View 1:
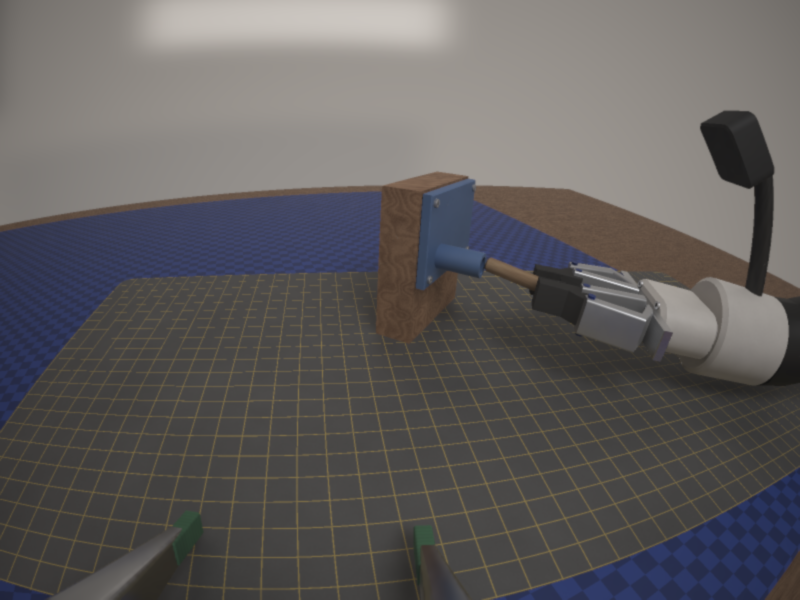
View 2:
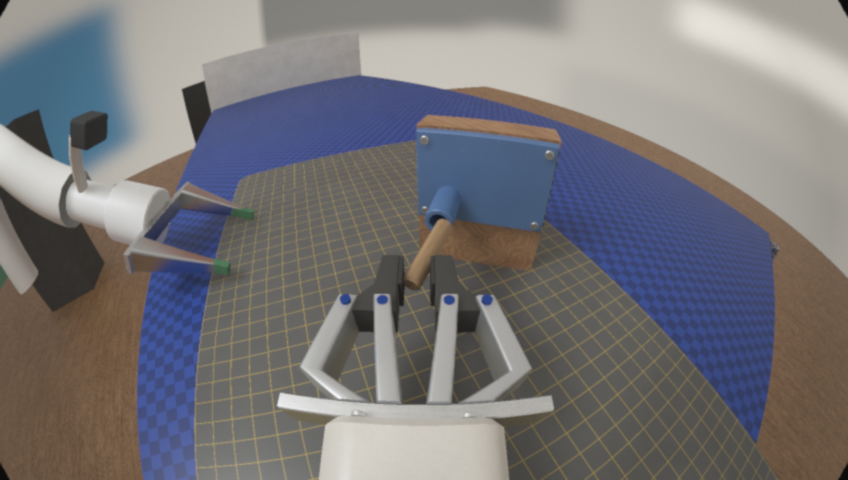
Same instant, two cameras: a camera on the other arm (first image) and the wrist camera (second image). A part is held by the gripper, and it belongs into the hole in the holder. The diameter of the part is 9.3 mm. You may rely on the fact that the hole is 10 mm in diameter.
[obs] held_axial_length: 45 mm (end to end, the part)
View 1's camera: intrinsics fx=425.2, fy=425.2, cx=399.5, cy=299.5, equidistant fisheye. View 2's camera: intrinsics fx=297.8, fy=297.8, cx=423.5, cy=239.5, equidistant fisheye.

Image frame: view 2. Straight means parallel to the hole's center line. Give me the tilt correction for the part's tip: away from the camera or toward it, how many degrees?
Away from the camera, 8°
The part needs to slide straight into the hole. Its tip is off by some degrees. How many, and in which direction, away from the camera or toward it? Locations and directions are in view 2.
8 degrees, toward the camera.
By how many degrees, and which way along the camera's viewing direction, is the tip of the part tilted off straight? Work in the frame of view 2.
8° toward the camera
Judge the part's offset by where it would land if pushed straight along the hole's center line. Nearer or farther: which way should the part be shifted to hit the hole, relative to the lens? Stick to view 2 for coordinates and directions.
Farther
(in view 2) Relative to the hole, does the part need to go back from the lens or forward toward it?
Back from the lens, 2 mm.
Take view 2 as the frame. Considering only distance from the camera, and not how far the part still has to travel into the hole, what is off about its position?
It is too close to the camera
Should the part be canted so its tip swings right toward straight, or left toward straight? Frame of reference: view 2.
Left
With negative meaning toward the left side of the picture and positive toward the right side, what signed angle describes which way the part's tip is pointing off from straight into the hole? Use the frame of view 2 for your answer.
+6°
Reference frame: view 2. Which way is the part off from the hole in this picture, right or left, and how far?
Right, 4 mm
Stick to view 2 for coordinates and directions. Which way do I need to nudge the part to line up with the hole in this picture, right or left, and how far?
Left, 4 mm
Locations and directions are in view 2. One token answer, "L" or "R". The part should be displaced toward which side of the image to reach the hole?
L
